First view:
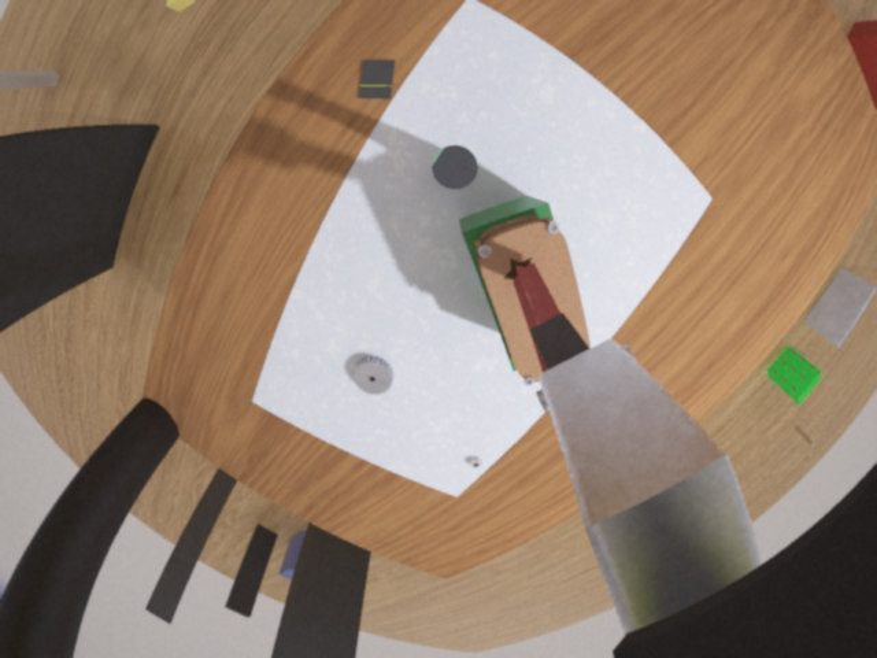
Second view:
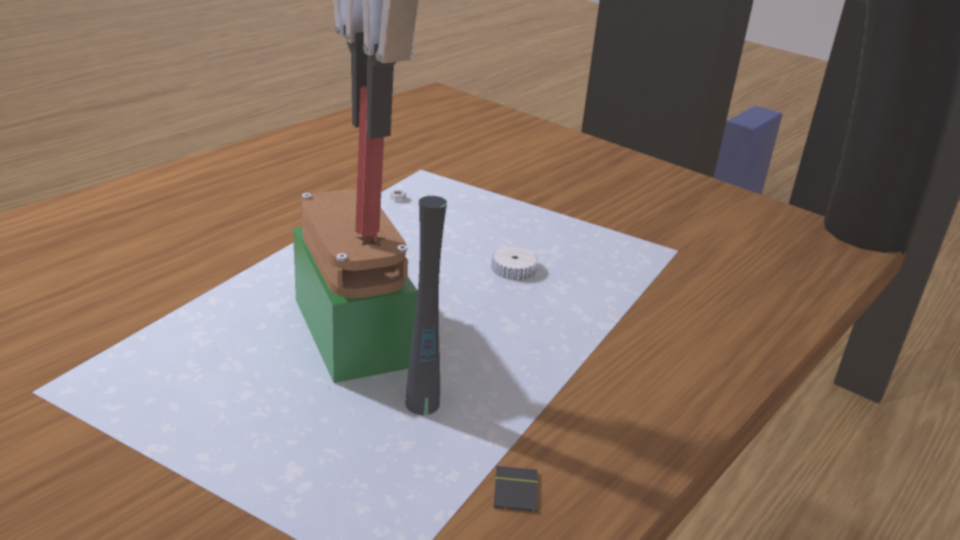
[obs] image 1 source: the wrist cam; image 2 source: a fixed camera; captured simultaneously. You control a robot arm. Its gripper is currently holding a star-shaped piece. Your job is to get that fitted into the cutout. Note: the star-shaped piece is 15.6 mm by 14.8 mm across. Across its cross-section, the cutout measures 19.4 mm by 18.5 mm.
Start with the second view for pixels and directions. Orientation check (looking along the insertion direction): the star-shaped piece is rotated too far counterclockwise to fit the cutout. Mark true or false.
True
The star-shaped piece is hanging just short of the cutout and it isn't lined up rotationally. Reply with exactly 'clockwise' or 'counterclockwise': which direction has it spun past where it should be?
counterclockwise
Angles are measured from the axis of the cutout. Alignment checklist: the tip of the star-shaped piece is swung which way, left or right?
left
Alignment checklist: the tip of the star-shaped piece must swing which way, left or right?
right
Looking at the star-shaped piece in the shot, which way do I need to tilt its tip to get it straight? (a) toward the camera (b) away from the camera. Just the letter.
b
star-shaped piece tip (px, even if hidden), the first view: [526, 274]
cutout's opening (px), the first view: [520, 272]
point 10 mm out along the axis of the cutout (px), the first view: [524, 277]
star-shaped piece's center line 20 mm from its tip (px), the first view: [533, 290]
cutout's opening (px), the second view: [371, 239]
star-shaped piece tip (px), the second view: [367, 234]
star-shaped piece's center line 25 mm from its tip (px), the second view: [369, 197]
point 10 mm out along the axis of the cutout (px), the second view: [371, 225]
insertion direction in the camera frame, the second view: [-0.07, 0.86, 0.50]
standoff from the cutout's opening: 4 mm
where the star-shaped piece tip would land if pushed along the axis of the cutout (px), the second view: [367, 239]
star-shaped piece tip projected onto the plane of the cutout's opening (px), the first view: [524, 272]
